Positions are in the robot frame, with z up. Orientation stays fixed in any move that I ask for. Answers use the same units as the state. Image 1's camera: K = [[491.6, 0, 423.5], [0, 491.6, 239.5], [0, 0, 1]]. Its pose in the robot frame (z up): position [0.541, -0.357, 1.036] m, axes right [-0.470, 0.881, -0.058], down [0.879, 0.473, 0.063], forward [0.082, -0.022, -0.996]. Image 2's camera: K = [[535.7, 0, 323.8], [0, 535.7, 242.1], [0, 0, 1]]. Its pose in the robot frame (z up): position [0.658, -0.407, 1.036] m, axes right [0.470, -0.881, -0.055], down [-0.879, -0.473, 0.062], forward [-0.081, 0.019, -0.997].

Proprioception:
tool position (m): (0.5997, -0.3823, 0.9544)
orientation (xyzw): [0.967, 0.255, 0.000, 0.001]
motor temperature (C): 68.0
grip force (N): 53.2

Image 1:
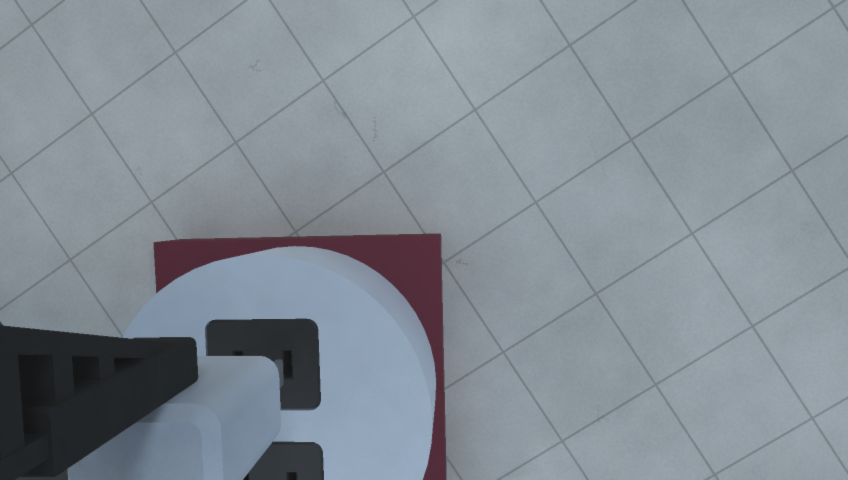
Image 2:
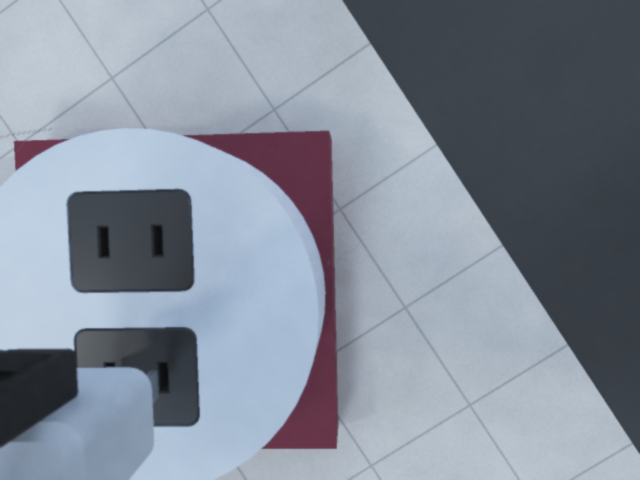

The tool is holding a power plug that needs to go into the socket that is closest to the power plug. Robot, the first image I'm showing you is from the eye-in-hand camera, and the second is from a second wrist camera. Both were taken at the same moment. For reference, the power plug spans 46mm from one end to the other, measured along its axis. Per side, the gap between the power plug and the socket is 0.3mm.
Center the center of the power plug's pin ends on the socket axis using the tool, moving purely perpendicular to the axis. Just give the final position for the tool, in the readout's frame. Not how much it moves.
(0.5996, -0.3824, 0.9544)
